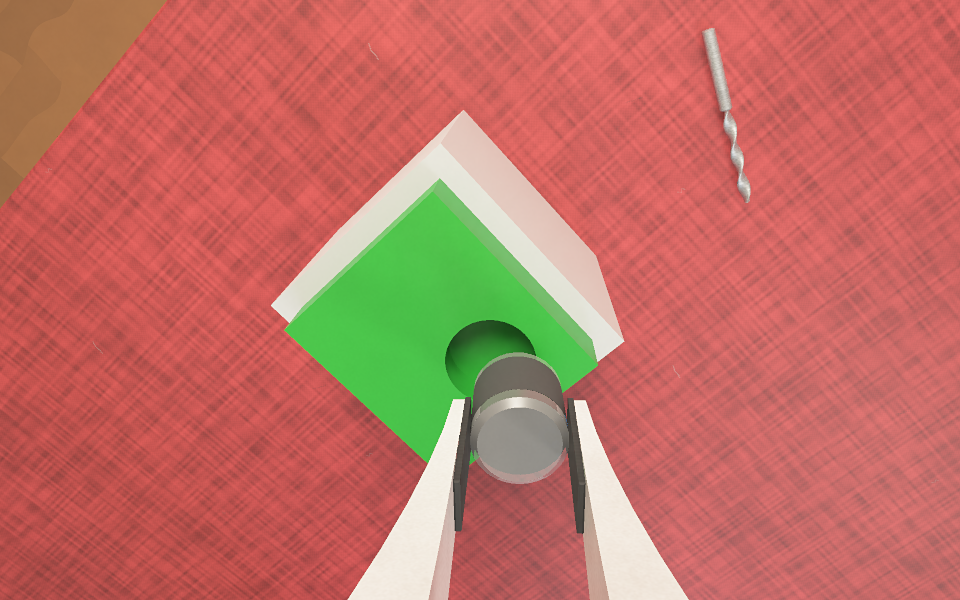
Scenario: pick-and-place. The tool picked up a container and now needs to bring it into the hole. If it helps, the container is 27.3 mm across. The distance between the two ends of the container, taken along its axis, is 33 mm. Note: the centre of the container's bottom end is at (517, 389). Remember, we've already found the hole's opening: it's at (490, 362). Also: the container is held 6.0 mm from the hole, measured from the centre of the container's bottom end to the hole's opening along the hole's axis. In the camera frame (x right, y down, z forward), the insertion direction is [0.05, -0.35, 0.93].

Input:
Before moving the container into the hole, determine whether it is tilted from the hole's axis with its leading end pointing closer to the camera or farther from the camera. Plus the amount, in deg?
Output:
farther, 1°

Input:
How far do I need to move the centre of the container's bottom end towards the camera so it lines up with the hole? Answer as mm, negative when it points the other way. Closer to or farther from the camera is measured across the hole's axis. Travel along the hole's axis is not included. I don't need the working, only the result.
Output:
6.1

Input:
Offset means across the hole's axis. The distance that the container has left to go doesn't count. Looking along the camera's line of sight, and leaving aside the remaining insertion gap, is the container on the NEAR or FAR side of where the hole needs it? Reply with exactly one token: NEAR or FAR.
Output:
FAR
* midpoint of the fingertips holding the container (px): (519, 418)
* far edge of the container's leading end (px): (515, 422)
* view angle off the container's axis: 27°
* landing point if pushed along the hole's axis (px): (517, 380)
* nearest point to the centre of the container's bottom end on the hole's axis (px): (489, 370)
